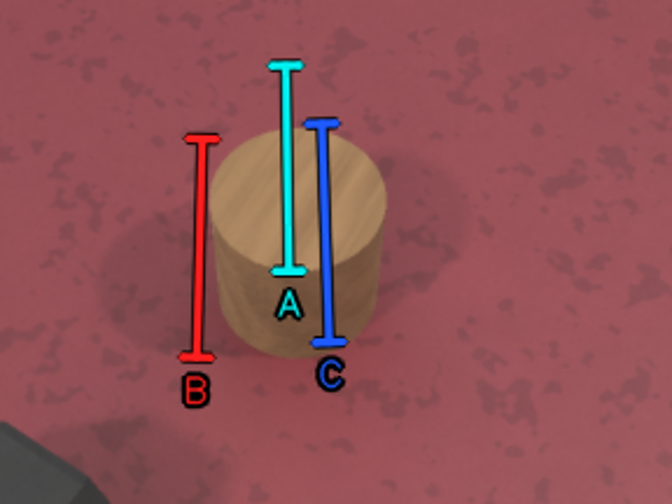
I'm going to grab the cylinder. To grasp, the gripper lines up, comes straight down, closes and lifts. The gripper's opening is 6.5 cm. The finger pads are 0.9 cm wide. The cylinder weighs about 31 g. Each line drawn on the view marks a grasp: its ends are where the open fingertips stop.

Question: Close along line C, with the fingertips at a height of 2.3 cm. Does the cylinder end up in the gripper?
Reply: Yes.
